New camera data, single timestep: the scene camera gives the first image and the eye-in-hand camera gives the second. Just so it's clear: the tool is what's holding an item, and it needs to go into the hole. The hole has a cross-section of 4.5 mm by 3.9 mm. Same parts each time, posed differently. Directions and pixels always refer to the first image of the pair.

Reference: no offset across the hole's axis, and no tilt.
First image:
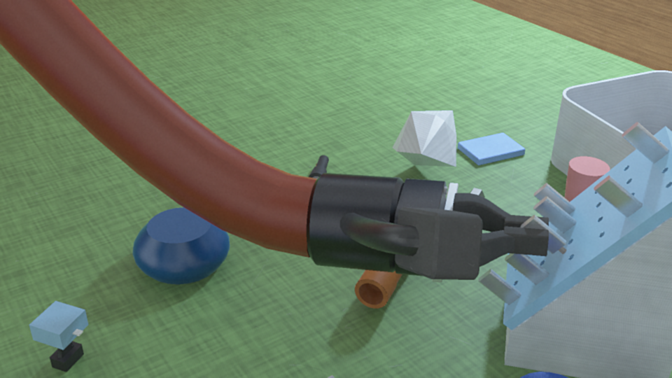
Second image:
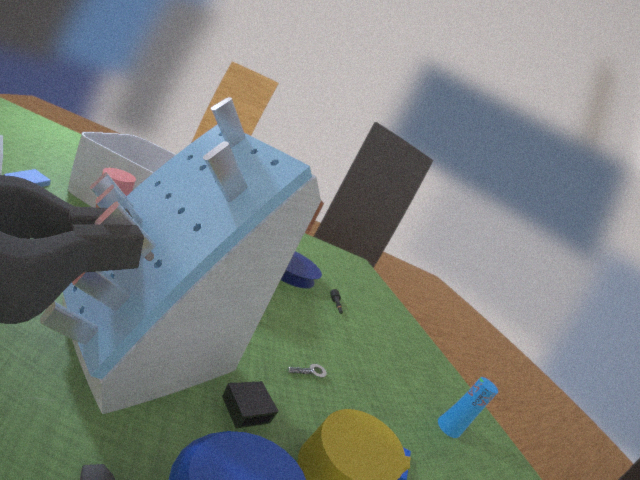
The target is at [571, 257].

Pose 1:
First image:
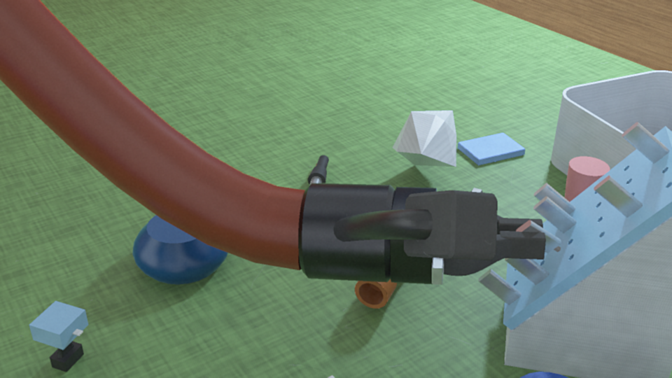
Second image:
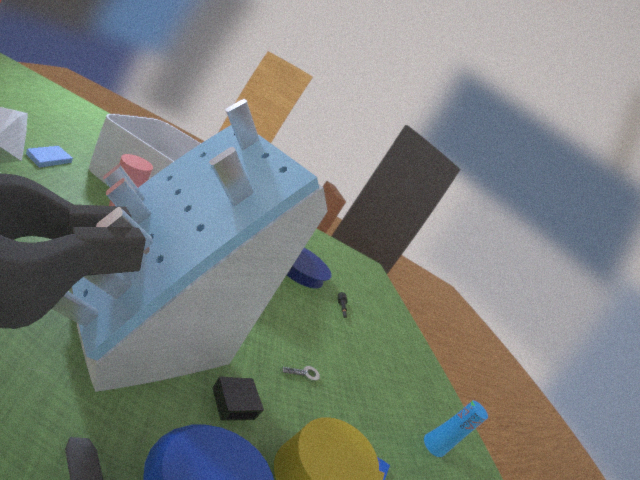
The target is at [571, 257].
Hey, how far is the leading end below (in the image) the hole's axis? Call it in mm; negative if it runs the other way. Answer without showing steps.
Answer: +1.1

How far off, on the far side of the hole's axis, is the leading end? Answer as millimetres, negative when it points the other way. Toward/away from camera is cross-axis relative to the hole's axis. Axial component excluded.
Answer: +0.5

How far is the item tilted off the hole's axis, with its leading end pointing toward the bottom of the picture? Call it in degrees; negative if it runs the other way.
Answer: -6

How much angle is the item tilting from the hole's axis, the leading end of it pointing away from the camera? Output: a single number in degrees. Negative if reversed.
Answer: +15
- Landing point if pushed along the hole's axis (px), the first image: [569, 258]

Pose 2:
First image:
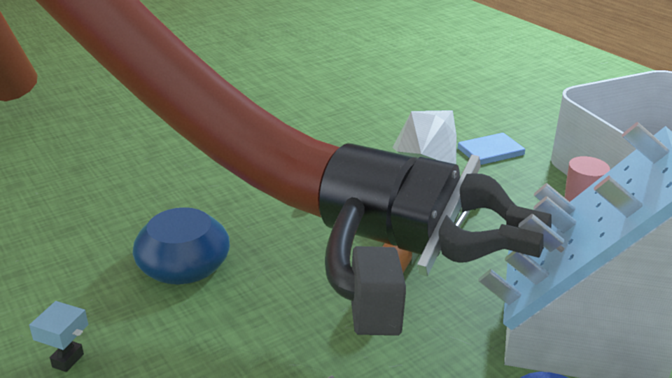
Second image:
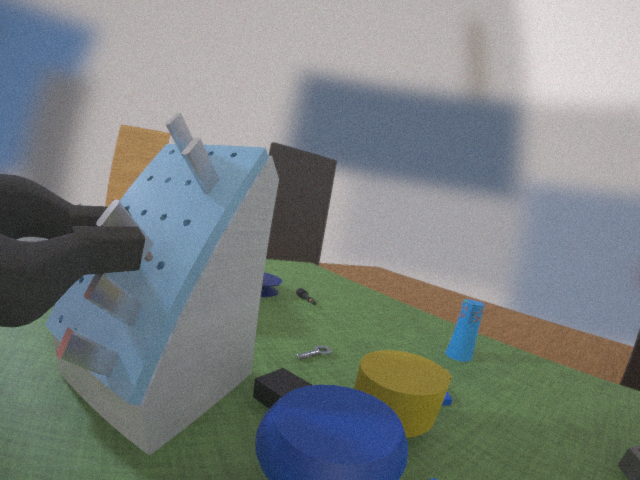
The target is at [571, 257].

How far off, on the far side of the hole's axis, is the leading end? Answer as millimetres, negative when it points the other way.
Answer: +1.4

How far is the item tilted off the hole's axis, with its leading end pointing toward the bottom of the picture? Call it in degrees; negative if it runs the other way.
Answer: 0

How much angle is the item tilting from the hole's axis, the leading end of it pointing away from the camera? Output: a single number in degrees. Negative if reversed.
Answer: +1
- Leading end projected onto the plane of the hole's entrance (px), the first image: [570, 256]

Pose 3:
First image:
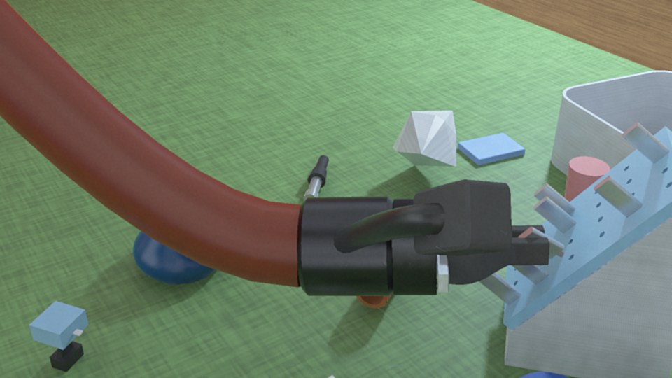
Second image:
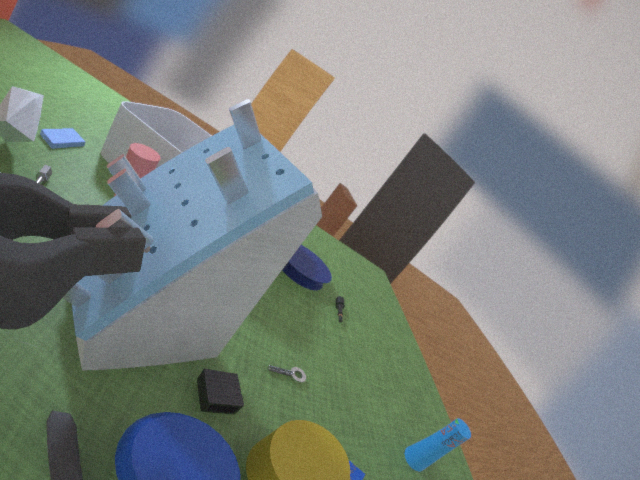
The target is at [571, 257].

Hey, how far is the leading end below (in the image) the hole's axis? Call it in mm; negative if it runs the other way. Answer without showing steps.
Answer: +2.3

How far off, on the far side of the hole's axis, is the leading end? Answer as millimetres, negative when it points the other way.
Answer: -6.8

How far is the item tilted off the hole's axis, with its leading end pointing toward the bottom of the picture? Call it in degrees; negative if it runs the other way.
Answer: -8

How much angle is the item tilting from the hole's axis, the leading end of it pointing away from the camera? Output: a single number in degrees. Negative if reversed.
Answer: +15
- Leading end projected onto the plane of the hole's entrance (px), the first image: [572, 263]

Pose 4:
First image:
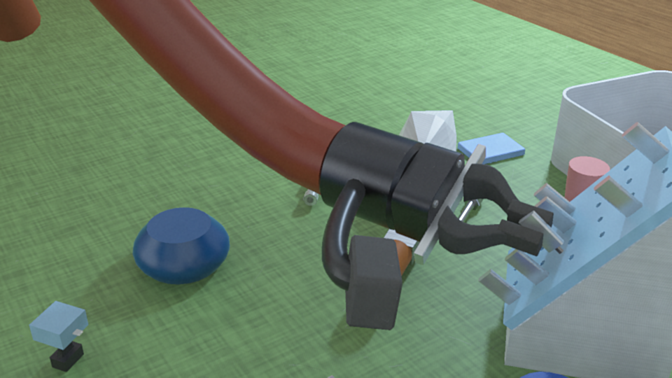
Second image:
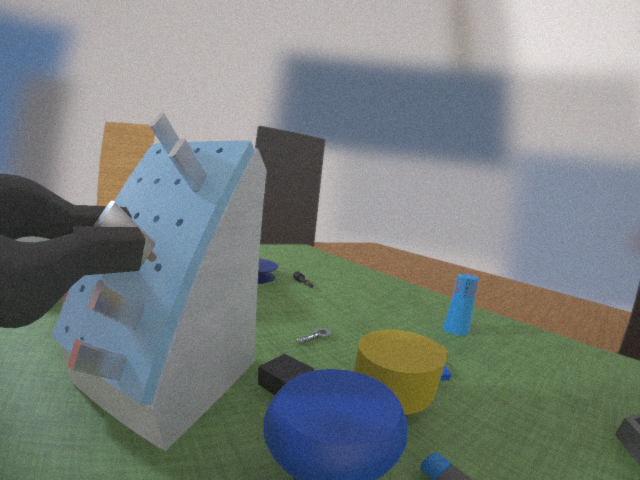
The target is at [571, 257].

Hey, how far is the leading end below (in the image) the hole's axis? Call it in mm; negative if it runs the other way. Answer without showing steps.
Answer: +1.2

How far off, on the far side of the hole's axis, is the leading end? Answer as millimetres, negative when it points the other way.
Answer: -4.5

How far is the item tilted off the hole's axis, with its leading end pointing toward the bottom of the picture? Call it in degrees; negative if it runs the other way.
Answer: +6

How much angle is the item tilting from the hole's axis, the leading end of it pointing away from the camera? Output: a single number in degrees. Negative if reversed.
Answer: -5
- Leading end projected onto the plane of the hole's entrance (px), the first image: [572, 260]

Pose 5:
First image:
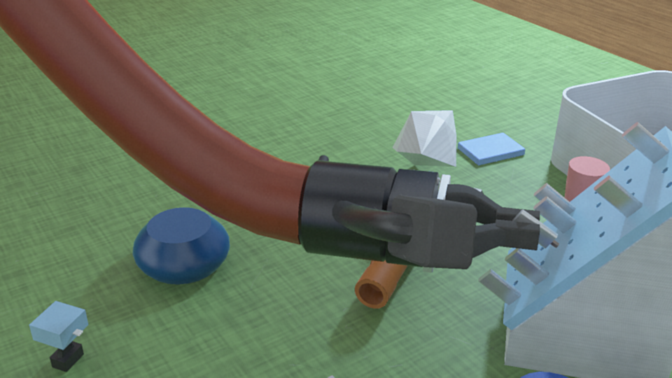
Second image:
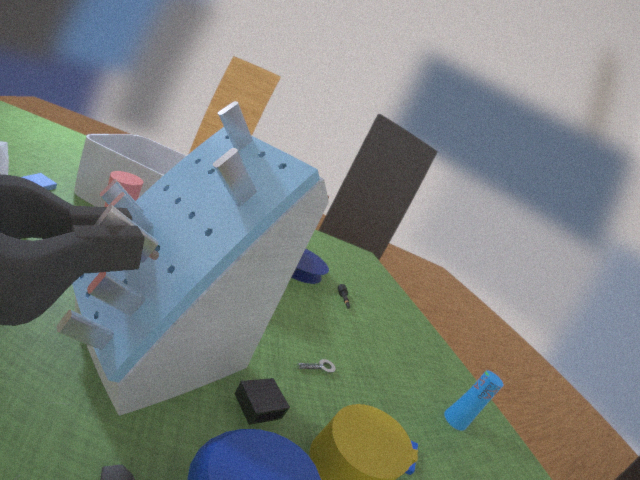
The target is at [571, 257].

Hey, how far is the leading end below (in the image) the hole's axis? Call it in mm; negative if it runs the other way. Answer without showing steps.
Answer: -0.2

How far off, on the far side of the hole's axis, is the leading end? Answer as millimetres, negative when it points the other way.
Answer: 0.0

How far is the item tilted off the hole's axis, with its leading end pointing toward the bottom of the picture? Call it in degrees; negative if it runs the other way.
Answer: -4

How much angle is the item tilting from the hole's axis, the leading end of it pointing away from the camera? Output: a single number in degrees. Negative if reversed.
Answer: -8
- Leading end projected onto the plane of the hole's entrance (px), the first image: [571, 257]
